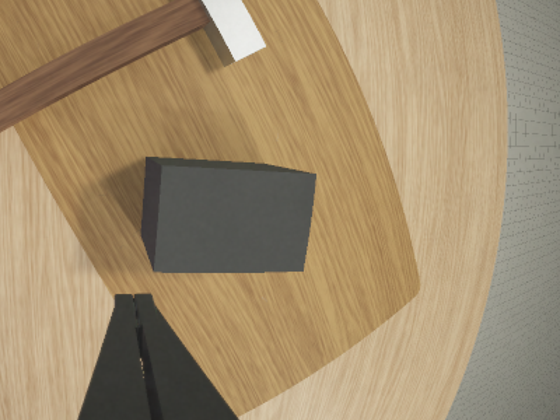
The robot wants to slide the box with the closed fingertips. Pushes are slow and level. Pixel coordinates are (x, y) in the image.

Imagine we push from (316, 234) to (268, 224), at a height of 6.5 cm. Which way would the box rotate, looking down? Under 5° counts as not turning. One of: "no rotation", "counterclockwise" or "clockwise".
no rotation
